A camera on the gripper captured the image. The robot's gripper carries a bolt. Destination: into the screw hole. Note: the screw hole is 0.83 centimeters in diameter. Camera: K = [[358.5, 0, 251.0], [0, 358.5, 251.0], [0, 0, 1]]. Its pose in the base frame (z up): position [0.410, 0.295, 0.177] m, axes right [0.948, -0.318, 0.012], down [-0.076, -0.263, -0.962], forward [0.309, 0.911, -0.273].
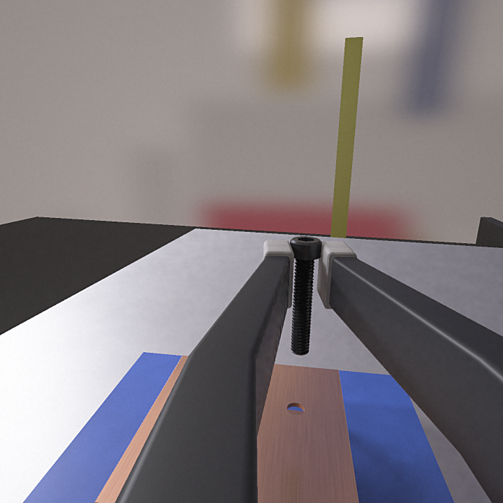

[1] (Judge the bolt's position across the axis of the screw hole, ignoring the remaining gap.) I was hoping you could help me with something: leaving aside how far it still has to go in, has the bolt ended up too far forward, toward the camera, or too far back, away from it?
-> forward
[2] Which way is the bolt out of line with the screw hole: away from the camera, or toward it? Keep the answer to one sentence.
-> It is out of line toward the camera.
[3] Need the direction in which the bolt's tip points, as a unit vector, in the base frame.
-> [0.00, 0.00, -1.00]
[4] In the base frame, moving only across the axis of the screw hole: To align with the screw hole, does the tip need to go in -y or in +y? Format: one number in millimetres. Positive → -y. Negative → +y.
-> -4.2
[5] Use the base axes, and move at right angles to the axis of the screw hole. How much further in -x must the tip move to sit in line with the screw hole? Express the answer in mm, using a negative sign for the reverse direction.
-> -1.6
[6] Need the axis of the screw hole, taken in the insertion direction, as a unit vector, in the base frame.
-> [0.00, 0.00, -1.00]
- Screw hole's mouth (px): (295, 408)
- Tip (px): (299, 350)
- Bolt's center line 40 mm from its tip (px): (304, 262)
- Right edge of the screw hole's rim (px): (304, 409)
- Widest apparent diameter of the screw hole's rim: 18 px
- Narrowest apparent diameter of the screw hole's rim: 12 px
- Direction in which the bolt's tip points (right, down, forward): [-0.01, 0.96, 0.27]
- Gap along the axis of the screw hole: 33.2 mm
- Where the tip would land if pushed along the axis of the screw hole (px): (296, 415)
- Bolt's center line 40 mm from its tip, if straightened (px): (304, 262)
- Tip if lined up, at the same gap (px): (299, 345)
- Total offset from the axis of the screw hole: 4.5 mm
